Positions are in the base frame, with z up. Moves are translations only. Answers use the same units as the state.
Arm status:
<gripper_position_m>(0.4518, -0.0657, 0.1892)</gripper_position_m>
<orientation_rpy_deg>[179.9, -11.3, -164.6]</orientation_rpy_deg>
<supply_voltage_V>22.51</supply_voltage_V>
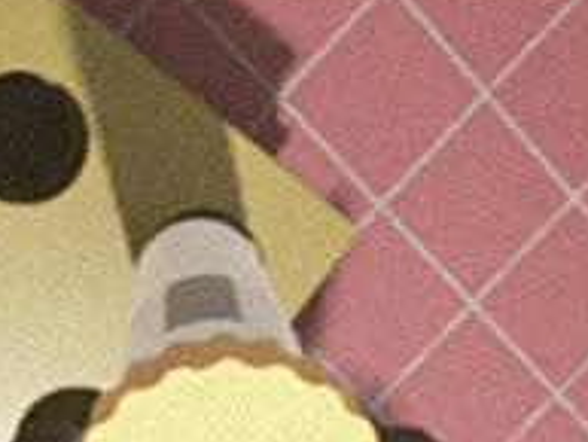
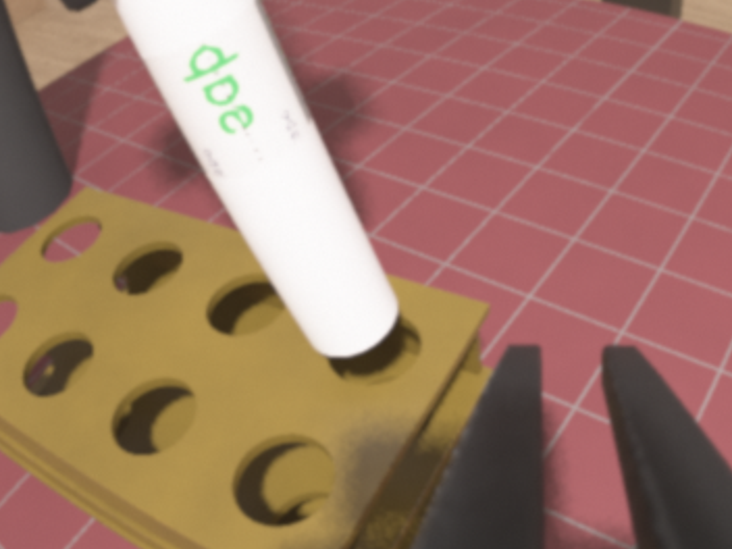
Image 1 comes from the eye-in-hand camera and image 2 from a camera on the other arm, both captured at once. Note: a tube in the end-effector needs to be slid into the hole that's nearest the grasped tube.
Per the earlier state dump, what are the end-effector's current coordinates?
(0.4518, -0.0657, 0.1892)
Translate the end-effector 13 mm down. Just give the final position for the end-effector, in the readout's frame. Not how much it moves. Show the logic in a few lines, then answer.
Now at (0.4518, -0.0657, 0.1892)
Move by (0.0000, 0.0000, -0.0130)
x: 0.4518 + 0.0000 = 0.4518
y: -0.0657 + 0.0000 = -0.0657
z: 0.1892 - 0.0130 = 0.1762
So: (0.4518, -0.0657, 0.1762)
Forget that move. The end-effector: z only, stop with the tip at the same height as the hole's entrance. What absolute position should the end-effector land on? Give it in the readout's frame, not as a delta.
(0.4518, -0.0657, 0.1757)
